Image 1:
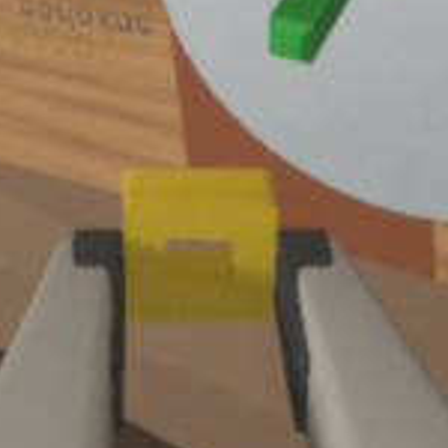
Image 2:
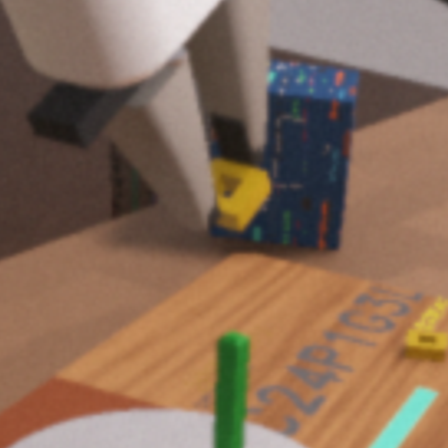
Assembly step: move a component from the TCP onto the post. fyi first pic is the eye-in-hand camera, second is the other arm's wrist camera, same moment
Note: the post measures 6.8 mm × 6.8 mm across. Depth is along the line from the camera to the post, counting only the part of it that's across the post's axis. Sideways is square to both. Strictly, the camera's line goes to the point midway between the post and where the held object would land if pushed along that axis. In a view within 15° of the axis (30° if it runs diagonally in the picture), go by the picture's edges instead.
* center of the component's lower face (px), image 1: [196, 224]
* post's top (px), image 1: [287, 44]
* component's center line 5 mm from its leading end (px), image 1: [199, 259]
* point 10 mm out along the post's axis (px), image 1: [263, 80]
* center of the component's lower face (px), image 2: [230, 203]
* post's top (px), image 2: [234, 334]
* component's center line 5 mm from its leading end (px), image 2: [225, 188]
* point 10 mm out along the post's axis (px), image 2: [235, 300]
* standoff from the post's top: 37 mm
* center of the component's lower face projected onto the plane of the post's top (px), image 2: [224, 334]
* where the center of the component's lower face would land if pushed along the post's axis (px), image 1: [298, 59]

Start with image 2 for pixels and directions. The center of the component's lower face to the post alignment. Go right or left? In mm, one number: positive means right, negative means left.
+3

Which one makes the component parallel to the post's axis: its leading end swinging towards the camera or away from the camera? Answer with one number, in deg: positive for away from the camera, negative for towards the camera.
-24

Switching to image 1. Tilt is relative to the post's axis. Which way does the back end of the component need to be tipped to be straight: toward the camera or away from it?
The back end needs to be tipped away from the camera.

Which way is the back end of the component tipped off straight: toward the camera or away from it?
The back end is tipped toward the camera.
